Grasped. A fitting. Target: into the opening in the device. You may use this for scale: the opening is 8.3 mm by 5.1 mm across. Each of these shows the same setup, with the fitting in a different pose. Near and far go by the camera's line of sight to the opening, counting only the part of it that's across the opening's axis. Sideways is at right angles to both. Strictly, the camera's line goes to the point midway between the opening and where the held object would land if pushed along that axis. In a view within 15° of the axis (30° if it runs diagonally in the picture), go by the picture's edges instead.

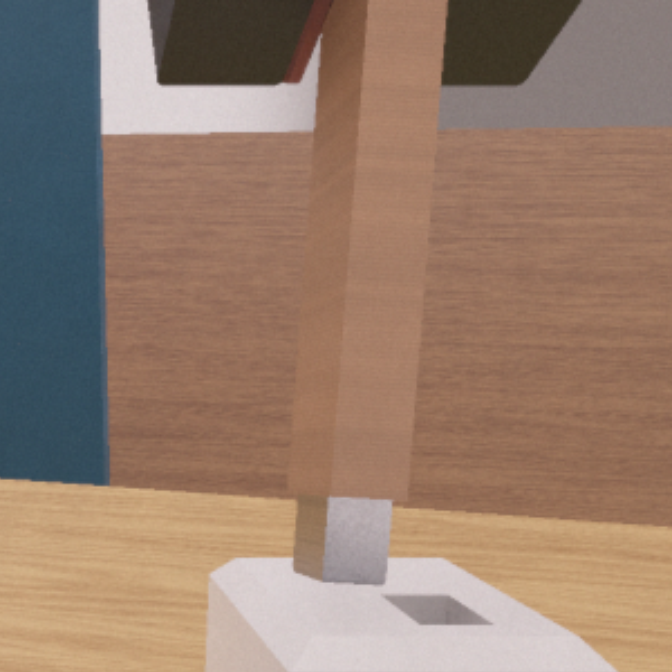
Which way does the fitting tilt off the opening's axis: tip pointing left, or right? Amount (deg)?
0°
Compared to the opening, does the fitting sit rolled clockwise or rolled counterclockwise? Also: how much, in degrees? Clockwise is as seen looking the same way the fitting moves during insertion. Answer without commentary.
0°
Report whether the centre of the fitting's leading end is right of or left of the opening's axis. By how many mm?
left, 6.7 mm
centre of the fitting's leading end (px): (336, 578)
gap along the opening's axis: 2.3 mm

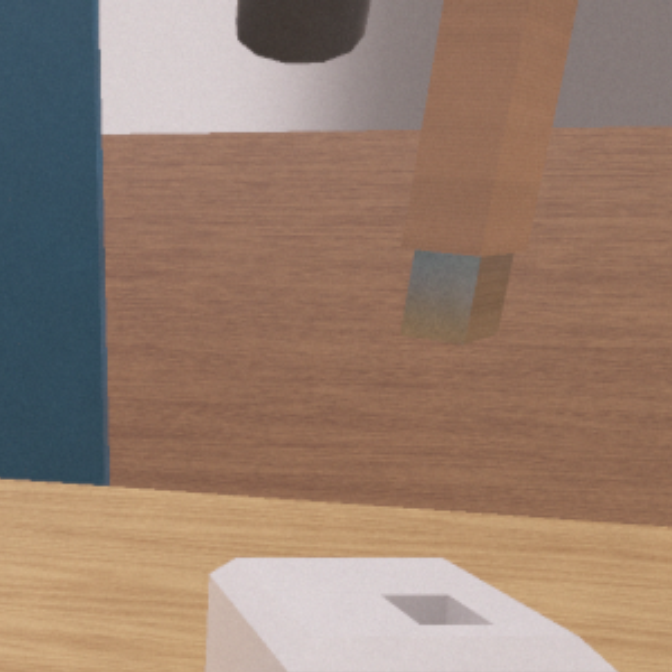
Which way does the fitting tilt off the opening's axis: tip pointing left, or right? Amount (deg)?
left, 6°
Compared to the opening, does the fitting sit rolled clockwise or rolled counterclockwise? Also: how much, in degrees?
clockwise, 38°
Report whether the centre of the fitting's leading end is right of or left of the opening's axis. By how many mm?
left, 0.5 mm
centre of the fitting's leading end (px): (449, 335)
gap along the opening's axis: 19.1 mm

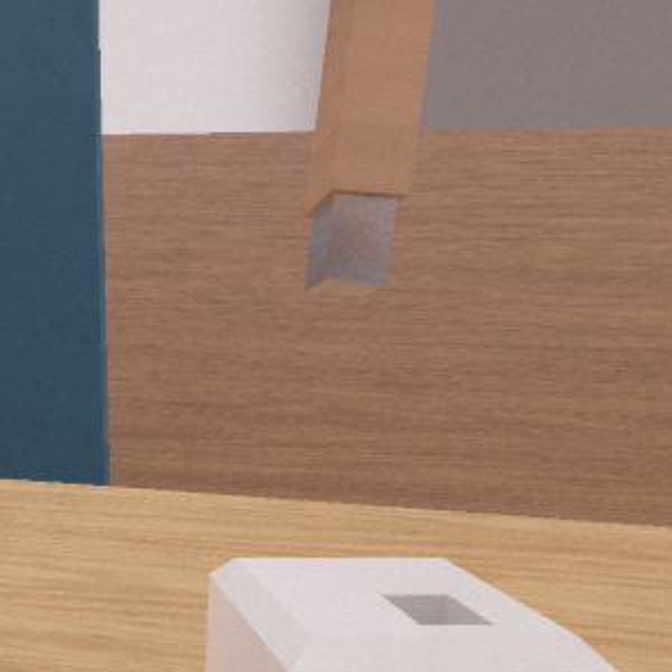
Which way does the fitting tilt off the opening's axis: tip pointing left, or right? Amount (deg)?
left, 3°
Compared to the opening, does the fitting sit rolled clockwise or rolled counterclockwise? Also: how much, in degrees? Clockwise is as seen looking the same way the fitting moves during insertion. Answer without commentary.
clockwise, 6°
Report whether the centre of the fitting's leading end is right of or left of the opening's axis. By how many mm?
left, 7.7 mm
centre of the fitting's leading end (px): (343, 289)
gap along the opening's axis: 22.2 mm

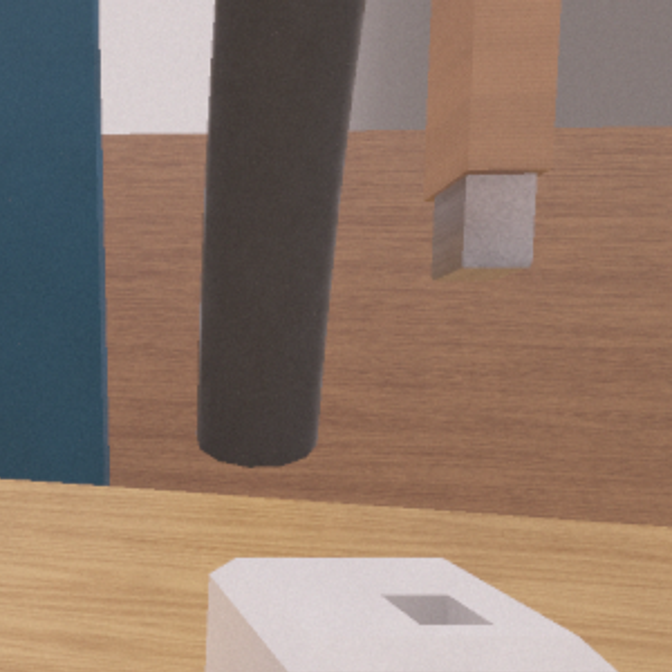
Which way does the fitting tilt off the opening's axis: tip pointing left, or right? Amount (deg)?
right, 2°
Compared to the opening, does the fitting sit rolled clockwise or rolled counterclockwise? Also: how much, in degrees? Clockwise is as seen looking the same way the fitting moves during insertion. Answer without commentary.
clockwise, 6°
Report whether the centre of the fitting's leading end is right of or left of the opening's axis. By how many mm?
right, 1.1 mm
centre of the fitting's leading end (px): (479, 274)
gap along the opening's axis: 23.2 mm

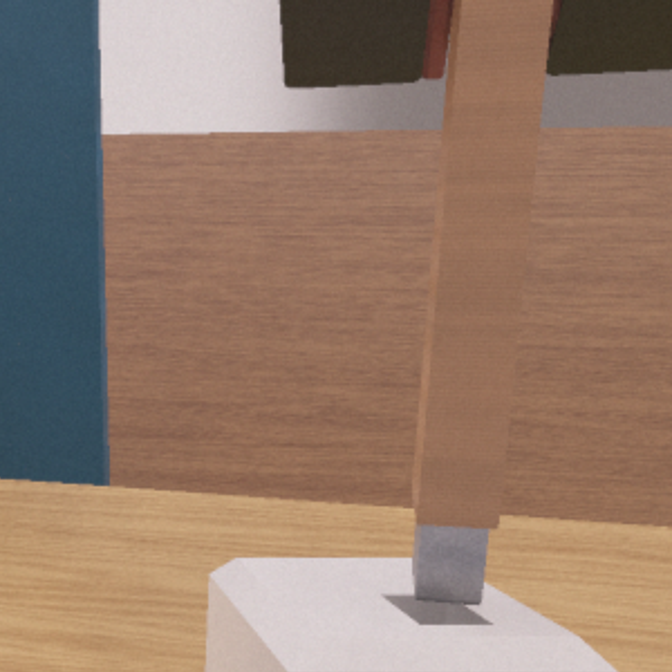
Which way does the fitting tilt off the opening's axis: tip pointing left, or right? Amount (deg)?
left, 1°
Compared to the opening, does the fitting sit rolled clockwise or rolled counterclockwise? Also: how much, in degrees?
clockwise, 18°
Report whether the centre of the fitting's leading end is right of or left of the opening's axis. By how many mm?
right, 0.5 mm
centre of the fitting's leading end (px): (444, 588)
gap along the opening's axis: 1.2 mm

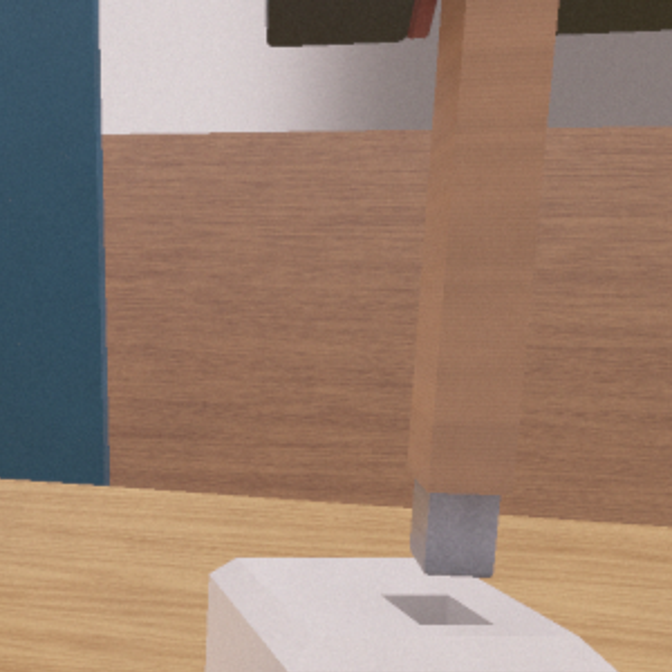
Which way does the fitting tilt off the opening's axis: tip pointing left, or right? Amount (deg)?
0°
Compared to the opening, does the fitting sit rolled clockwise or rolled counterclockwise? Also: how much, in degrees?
clockwise, 13°
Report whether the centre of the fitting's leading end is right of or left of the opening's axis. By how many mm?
right, 0.7 mm
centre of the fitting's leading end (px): (448, 564)
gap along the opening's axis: 3.7 mm

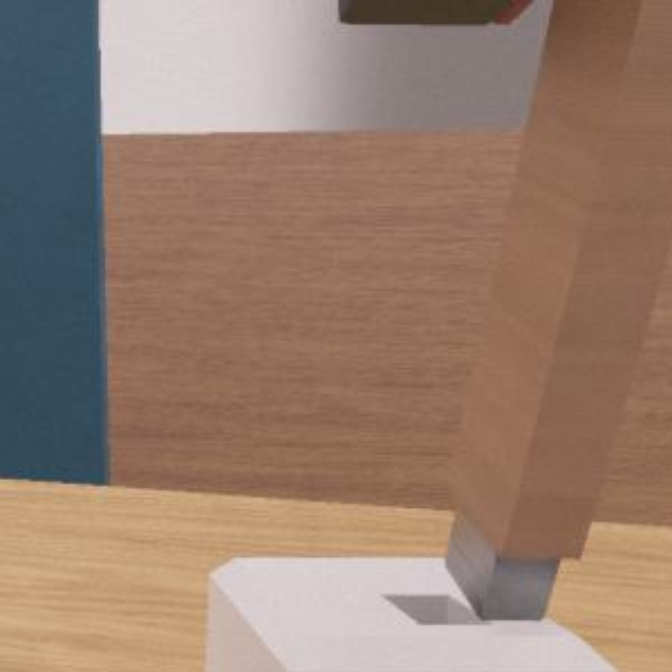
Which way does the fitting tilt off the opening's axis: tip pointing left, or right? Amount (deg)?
left, 7°
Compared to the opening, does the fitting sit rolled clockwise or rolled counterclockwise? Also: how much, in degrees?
clockwise, 1°
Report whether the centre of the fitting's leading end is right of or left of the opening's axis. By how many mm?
right, 3.6 mm
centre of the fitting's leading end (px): (491, 593)
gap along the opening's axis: 1.2 mm

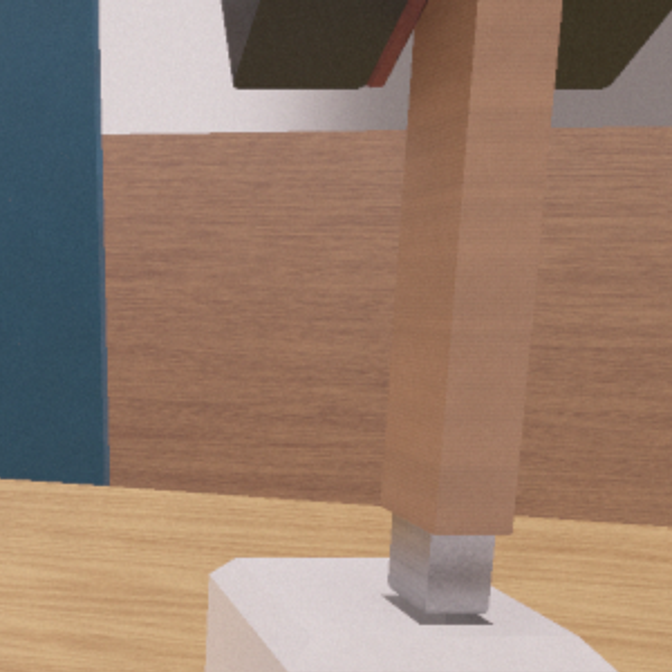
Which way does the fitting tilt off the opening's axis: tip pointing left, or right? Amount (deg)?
0°
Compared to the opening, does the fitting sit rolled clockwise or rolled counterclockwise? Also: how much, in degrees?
0°
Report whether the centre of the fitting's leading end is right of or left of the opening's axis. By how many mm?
0.0 mm
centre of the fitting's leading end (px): (435, 600)
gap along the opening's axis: 0.6 mm
